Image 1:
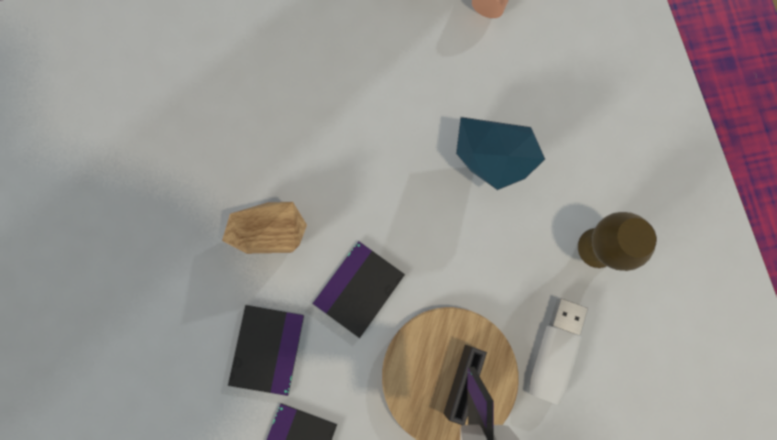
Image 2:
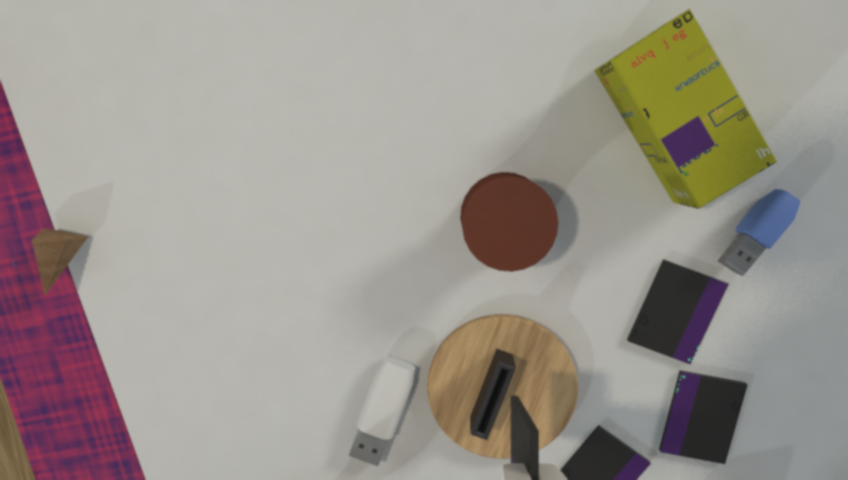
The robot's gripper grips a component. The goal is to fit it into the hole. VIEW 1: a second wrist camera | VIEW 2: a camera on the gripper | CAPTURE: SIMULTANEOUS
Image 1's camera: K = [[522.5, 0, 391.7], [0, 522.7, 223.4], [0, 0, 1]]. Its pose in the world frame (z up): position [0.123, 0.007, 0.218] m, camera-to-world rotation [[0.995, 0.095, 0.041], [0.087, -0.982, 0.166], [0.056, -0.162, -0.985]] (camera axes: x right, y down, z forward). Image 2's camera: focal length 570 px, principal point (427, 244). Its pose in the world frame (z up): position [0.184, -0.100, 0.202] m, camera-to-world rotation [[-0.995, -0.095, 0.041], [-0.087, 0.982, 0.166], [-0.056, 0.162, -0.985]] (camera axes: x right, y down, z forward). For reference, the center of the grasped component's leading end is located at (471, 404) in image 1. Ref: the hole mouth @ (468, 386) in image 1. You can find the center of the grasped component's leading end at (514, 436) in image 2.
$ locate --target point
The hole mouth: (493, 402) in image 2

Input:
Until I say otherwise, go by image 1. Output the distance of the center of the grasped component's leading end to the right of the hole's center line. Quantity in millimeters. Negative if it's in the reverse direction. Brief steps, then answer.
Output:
Leading end at (471, 404), hole at (468, 386)
Gap along the axis ≈ 26.8 mm
Pushed straight in, it lands at (456, 391)
Its miss has a component of 12.3 px left
Scale that way ≈ 2.67 px/mm
Offset = 12.3 / 2.67 = 4.6 mm
Answer: -4.6
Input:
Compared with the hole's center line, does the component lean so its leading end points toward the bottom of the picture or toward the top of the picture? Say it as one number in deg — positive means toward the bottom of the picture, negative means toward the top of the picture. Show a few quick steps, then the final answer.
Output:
Leading end at (471, 404)
10 mm back along its center line: (476, 416)
If it were straight, that would be at (477, 410)
The difference has a component of 5.7 px toward the bottom of the picture
At about 3.48 px/mm, that's 5.7 / 3.48 = 1.6 mm
Its tail end leans asin(1.6 / 10) = 9° that way, so its leading end points toward the top of the picture
Answer: -9
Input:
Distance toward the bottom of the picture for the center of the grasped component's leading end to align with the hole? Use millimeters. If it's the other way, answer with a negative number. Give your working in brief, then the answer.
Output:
Leading end at (471, 404), hole at (468, 386)
Gap along the axis ≈ 26.8 mm
Pushed straight in, it lands at (456, 391)
Its miss has a component of 5.4 px toward the bottom of the picture
Scale that way ≈ 2.8 px/mm
Offset = 5.4 / 2.8 = 1.9 mm
Answer: -1.9
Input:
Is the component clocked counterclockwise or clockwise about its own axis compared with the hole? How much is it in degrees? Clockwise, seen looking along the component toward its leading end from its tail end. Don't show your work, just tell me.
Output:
counterclockwise, 19°
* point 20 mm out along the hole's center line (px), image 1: (480, 394)
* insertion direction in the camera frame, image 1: [-0.06, 0.16, 0.99]
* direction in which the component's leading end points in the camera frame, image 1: [0.00, 0.00, 1.00]
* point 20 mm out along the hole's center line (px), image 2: (496, 430)
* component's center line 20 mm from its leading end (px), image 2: (525, 462)
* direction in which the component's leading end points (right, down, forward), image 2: [0.00, 0.00, 1.00]
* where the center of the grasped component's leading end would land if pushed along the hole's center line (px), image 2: (506, 397)
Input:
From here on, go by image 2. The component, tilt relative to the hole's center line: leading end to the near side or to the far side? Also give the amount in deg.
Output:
far side, 9°
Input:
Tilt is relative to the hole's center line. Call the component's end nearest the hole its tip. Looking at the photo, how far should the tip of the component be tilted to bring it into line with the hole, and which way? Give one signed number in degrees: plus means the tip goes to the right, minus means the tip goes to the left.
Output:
5°
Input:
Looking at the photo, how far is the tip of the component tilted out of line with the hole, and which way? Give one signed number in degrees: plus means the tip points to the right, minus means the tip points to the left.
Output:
-5°
